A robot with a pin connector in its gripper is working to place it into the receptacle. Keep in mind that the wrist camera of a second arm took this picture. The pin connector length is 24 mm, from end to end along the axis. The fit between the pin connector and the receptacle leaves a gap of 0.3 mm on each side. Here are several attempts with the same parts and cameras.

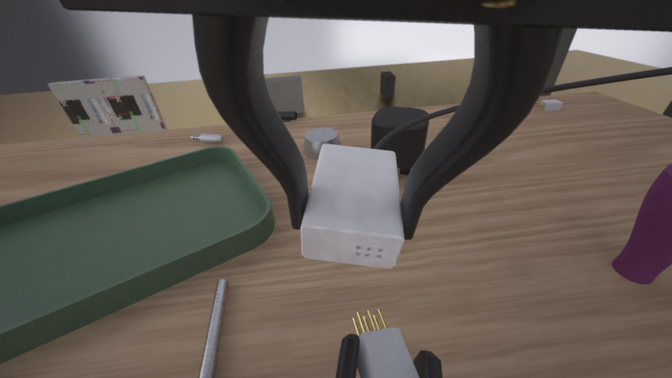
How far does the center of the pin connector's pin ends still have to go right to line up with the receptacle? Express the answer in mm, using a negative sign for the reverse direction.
0.4
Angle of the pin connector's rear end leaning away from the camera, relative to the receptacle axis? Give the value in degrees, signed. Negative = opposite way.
3
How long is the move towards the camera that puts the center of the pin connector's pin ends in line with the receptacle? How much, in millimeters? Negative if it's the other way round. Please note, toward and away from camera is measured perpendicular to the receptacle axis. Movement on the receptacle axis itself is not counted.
3.9
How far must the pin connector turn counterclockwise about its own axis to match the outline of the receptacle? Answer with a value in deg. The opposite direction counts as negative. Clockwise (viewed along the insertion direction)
15
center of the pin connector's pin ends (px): (366, 313)
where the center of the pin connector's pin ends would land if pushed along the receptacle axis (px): (367, 259)

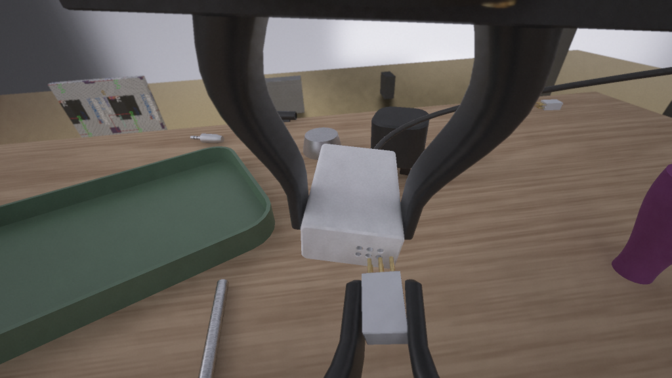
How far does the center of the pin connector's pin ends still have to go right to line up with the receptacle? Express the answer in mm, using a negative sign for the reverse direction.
-3.8
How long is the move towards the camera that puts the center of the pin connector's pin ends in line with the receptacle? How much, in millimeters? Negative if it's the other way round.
0.9
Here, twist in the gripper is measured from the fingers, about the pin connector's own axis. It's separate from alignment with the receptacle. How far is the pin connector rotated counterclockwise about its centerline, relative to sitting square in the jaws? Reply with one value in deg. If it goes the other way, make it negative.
-1
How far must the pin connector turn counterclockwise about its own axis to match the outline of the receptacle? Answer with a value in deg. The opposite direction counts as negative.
-17
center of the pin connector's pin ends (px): (380, 261)
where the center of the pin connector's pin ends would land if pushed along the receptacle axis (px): (380, 254)

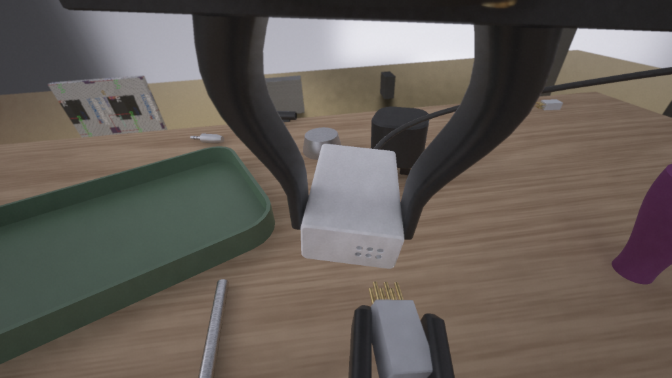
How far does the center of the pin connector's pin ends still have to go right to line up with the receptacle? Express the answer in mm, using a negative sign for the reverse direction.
-4.4
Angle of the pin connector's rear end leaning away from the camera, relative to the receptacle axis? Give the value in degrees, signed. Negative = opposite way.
2
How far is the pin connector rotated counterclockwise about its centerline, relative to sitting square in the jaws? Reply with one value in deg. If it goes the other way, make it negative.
-13
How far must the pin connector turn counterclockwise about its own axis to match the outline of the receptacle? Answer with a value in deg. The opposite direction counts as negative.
12
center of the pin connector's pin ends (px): (383, 286)
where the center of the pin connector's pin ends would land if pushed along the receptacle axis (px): (382, 254)

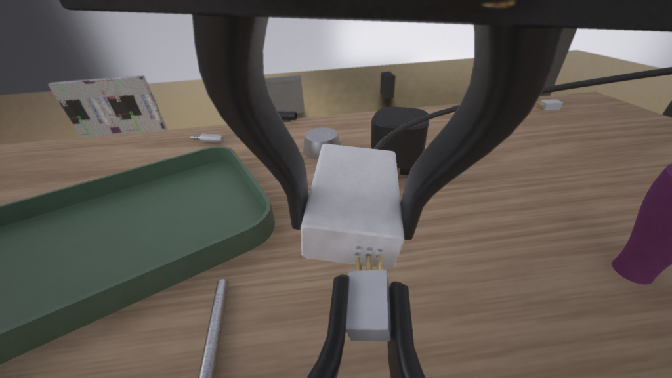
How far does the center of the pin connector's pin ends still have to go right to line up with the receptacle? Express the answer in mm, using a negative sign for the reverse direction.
-0.2
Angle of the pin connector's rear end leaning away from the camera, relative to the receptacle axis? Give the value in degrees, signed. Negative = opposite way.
0
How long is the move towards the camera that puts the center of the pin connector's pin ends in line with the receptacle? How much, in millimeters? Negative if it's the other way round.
1.4
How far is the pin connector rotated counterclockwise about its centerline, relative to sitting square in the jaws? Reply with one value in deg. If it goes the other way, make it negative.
18
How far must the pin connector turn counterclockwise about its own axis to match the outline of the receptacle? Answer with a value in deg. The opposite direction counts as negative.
-18
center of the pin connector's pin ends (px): (369, 260)
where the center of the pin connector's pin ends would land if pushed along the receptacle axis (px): (369, 255)

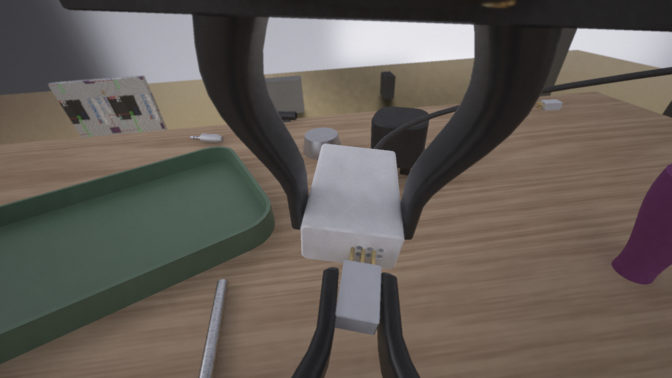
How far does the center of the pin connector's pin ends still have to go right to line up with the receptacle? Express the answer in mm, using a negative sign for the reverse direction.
2.2
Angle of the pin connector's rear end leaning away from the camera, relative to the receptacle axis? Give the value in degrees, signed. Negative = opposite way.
0
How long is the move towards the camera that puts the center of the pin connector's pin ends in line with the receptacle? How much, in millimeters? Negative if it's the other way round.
-0.5
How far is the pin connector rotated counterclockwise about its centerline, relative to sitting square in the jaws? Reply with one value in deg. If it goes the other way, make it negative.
0
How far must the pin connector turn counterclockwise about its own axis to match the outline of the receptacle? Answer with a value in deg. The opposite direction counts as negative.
0
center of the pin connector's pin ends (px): (362, 253)
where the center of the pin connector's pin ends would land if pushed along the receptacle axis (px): (362, 251)

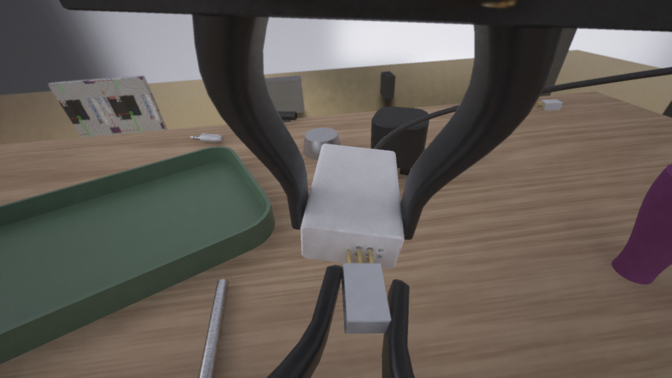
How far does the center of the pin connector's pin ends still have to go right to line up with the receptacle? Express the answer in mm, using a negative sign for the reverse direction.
3.5
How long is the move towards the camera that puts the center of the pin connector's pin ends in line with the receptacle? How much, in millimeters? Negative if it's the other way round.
-0.6
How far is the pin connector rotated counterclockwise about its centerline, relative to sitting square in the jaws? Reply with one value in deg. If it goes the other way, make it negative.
0
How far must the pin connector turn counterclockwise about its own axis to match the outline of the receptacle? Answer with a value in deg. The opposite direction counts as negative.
0
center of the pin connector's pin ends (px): (358, 253)
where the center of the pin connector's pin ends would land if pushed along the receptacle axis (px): (358, 251)

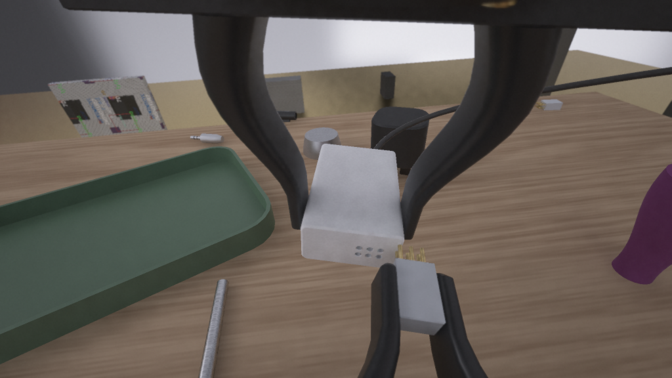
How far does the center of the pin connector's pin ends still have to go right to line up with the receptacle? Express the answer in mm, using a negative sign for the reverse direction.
-12.9
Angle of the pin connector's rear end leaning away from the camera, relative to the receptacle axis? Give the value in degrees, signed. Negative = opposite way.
0
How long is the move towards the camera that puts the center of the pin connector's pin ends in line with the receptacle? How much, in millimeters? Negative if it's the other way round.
-1.3
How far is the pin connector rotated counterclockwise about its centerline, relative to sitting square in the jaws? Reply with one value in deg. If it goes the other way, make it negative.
4
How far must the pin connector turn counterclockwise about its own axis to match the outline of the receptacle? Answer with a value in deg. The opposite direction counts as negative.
2
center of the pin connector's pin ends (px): (409, 250)
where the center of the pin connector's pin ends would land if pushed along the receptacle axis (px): (409, 250)
